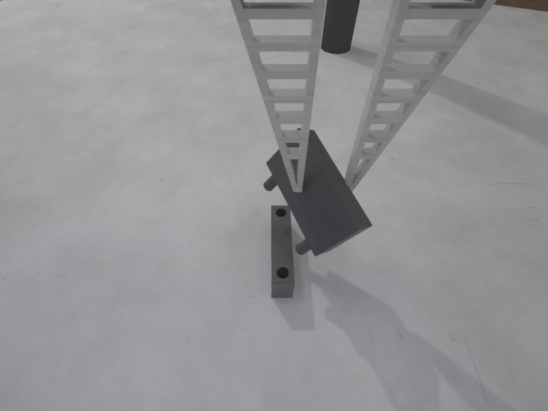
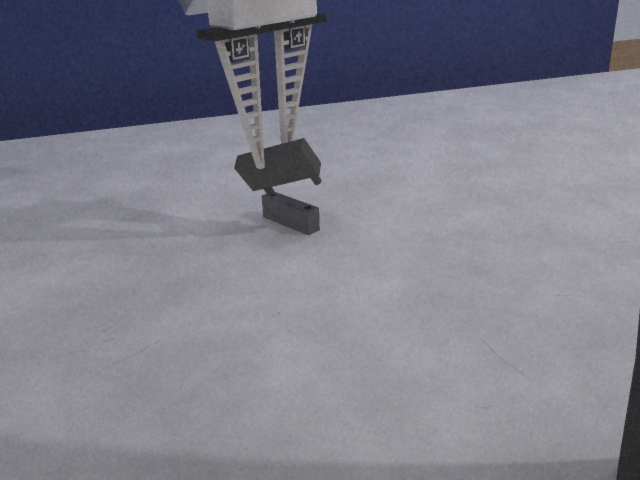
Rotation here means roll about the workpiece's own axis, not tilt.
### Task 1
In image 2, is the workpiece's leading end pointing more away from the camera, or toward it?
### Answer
away
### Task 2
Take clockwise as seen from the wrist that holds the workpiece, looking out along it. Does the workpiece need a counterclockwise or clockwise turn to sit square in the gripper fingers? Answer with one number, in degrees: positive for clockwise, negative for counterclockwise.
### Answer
31
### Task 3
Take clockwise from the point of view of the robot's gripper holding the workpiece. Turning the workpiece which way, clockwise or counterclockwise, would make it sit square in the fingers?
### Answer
clockwise
